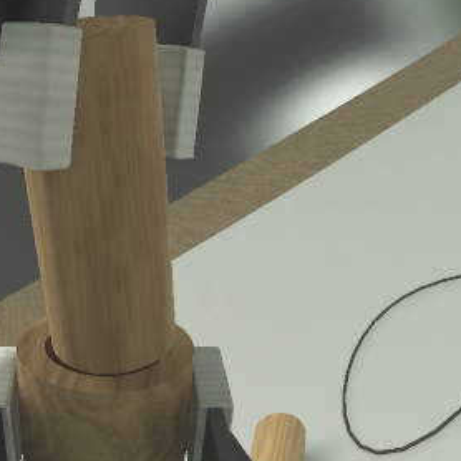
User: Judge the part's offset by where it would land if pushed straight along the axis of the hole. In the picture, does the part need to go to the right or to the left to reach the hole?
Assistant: It needs to go to the left.

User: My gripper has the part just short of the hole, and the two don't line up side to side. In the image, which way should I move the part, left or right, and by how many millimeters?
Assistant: Left, 1.9 mm

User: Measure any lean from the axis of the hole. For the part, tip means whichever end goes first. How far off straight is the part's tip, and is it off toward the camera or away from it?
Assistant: 7°, away from the camera

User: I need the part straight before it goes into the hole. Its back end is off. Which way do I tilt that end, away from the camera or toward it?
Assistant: Away from the camera.

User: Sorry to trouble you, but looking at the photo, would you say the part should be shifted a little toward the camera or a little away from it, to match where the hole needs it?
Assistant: away

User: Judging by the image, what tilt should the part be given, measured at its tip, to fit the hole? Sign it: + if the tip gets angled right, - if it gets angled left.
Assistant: -6°
